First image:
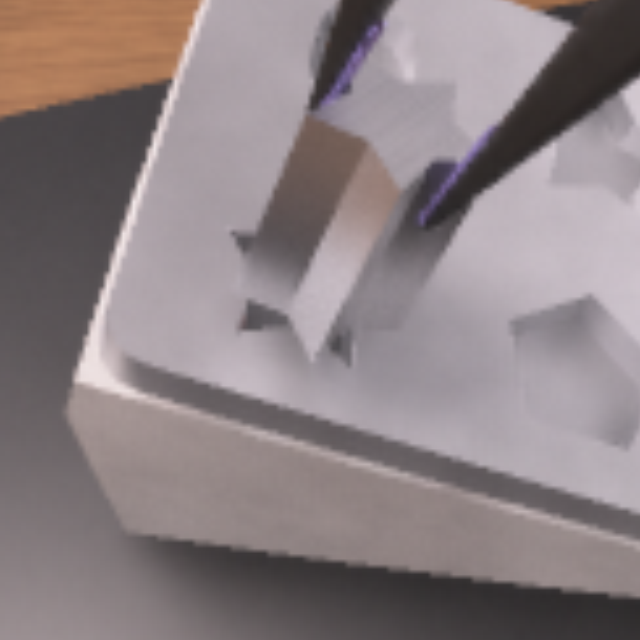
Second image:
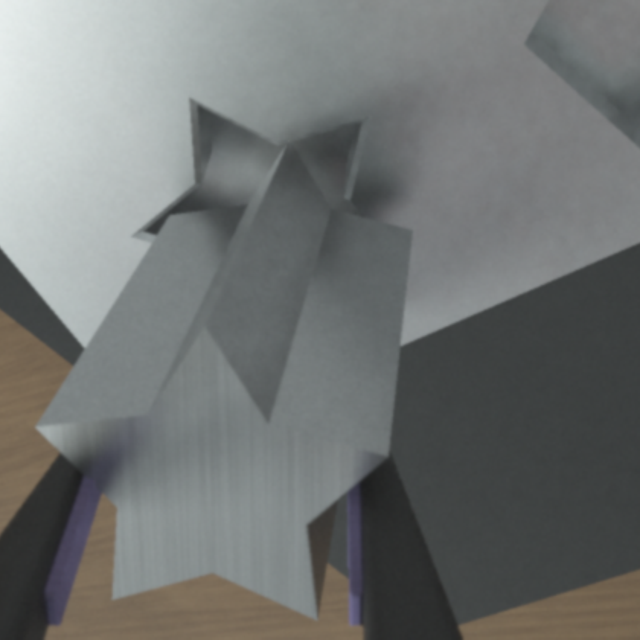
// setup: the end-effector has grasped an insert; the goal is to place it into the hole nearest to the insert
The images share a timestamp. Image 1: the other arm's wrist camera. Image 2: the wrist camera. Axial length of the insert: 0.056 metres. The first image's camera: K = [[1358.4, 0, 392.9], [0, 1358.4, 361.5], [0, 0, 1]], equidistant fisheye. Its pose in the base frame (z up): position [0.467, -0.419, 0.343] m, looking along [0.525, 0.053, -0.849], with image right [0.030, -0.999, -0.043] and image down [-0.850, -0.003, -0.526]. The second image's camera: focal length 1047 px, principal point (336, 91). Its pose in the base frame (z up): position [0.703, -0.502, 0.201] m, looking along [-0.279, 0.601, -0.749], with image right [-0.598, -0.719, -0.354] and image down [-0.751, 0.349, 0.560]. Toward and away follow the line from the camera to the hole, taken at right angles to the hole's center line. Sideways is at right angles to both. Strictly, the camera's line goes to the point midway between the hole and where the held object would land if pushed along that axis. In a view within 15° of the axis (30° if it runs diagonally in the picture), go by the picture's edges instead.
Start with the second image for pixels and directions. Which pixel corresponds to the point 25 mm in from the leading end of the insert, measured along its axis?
(261, 341)

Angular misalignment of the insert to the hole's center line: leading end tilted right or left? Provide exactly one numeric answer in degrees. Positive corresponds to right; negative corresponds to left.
+5

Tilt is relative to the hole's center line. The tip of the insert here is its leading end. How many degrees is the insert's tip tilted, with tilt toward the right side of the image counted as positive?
5°

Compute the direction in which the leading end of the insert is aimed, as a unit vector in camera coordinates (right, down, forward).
[0.12, -0.31, 0.94]

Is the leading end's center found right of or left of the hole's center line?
Right

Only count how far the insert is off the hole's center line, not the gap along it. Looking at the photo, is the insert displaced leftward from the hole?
No

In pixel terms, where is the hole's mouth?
(270, 213)

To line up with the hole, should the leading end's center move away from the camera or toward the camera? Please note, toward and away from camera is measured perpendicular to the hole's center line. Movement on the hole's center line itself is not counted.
Toward

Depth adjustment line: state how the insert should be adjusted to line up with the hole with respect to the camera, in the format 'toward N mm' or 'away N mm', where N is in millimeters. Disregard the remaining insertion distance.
toward 4.1 mm

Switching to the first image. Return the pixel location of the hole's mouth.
(312, 280)

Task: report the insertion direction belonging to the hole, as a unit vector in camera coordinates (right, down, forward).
[-0.32, 0.45, 0.83]

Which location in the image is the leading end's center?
(317, 290)

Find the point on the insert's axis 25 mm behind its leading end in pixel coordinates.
(352, 218)

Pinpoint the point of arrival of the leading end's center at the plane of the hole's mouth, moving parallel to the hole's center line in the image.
(310, 302)

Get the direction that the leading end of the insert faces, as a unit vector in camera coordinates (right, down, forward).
[-0.34, 0.57, 0.75]

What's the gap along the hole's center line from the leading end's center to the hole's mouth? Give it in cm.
0.58 cm

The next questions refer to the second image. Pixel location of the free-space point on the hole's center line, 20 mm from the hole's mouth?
(257, 286)

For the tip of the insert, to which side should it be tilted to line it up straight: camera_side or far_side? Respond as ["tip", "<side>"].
["tip", "camera_side"]

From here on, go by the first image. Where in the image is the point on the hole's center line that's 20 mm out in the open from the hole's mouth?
(337, 235)

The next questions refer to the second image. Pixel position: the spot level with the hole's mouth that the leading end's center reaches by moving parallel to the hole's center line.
(292, 238)

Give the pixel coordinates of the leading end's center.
(289, 258)

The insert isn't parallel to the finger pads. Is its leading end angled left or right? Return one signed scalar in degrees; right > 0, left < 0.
+7

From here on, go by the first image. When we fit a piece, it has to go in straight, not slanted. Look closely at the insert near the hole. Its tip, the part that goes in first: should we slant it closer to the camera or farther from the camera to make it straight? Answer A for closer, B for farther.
B
